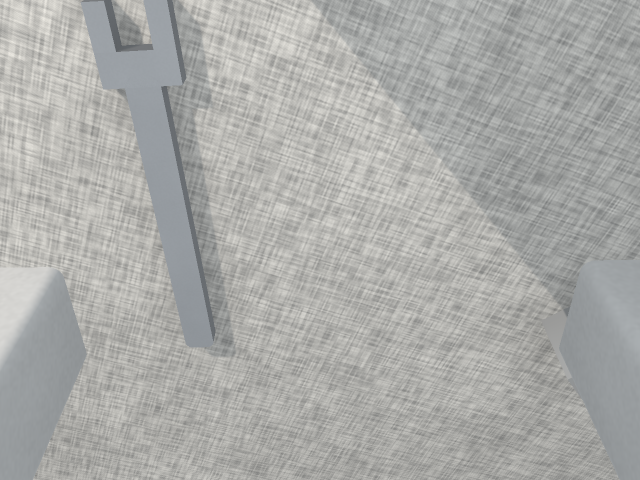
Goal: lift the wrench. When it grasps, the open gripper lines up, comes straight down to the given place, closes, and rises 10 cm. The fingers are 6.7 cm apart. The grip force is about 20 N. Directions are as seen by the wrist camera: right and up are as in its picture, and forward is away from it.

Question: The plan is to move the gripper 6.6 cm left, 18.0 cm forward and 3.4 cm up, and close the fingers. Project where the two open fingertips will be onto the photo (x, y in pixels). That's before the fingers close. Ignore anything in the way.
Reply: (87, 184) and (244, 182)

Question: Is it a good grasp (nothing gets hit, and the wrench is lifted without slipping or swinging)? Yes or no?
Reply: Yes

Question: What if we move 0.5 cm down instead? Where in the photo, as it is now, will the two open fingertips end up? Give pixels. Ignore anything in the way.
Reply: (77, 348) and (567, 342)

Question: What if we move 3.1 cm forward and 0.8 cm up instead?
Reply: (141, 250) and (501, 245)

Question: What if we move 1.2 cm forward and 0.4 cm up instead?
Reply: (107, 276) and (537, 271)

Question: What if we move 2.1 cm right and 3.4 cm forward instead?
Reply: (258, 292) and (608, 288)
